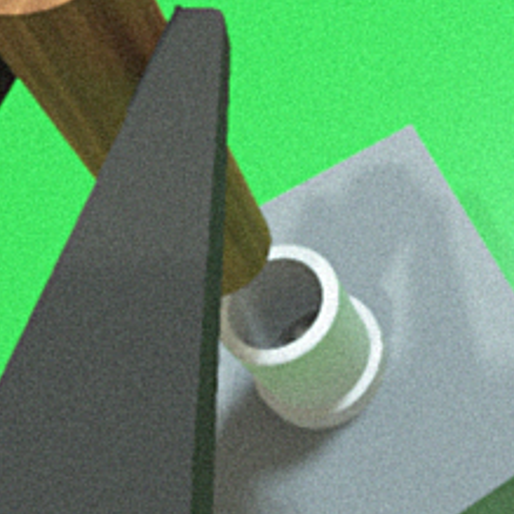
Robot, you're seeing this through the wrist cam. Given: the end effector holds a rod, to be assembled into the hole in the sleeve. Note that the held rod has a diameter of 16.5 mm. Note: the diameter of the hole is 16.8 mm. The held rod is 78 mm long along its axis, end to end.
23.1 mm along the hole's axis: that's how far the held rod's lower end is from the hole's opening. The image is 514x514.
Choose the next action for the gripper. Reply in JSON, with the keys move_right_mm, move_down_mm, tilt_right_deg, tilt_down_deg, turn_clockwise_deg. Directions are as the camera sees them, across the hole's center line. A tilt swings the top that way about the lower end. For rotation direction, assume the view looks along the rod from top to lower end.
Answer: {"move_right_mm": 3.6, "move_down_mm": 1.4, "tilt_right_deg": -2, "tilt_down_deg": 3, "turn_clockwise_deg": 0}
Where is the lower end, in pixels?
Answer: (218, 249)
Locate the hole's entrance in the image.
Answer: (276, 302)
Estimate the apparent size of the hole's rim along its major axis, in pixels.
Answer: 103
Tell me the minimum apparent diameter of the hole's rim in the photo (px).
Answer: 85
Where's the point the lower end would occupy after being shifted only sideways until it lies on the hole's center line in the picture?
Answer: (239, 257)
